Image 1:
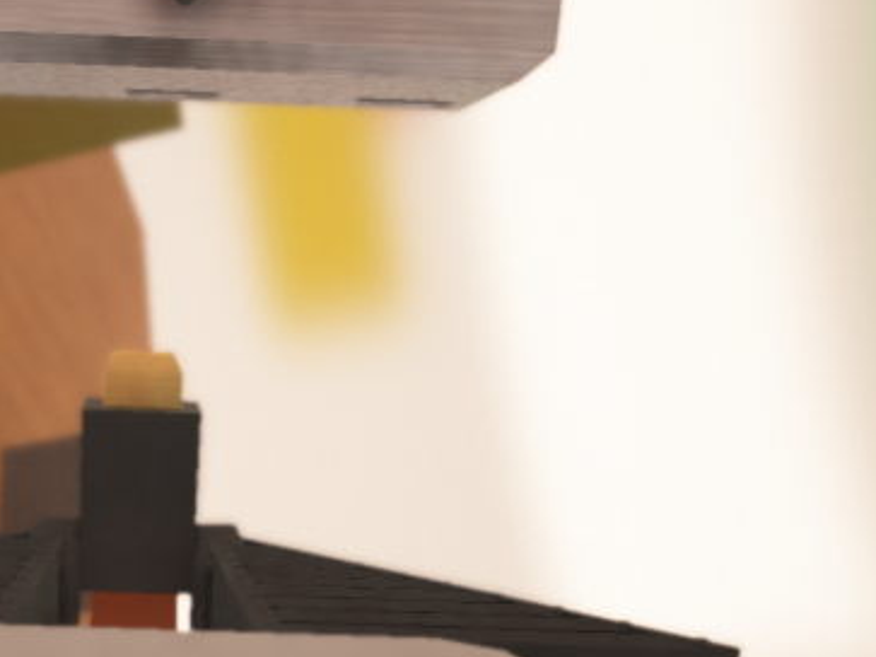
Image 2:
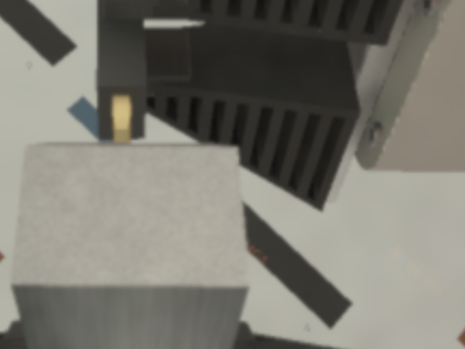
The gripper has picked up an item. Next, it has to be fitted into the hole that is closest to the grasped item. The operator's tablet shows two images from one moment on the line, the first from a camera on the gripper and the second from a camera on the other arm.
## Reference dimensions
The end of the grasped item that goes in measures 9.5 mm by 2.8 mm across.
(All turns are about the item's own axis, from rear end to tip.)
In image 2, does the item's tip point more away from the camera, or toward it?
toward
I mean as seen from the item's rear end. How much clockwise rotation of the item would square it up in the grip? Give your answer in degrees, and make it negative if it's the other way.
0
